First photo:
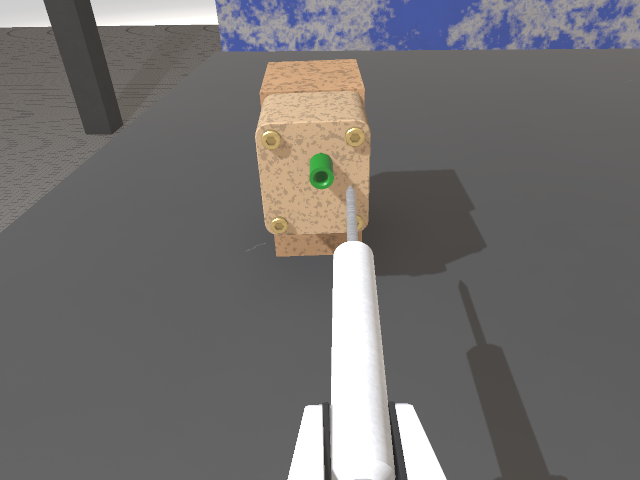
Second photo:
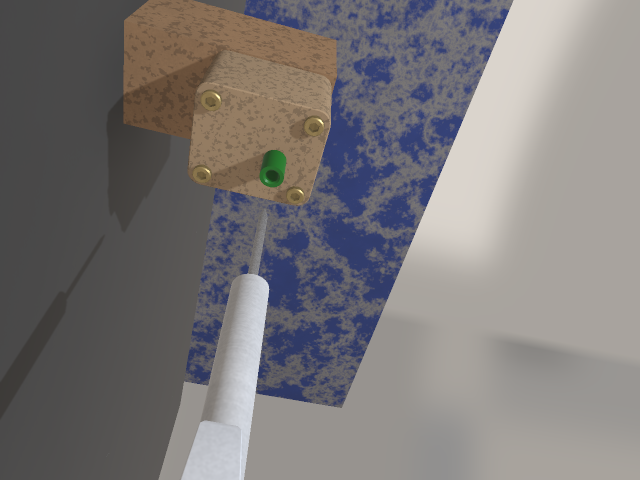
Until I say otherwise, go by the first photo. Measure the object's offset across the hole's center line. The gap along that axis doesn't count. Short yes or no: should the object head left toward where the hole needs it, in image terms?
Yes

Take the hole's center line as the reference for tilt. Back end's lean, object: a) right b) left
b
